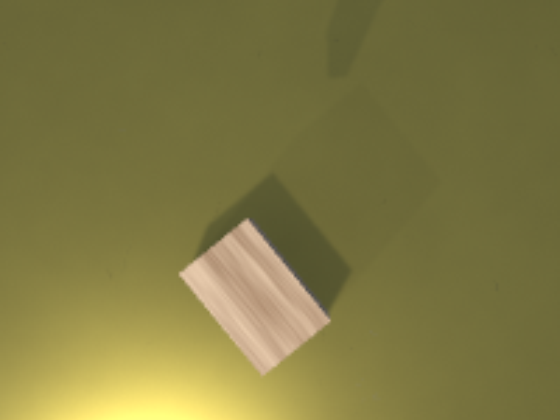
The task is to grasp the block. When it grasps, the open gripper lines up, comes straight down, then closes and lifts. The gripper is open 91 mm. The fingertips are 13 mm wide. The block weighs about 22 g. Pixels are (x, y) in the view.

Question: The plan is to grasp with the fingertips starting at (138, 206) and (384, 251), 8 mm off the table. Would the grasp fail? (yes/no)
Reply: yes
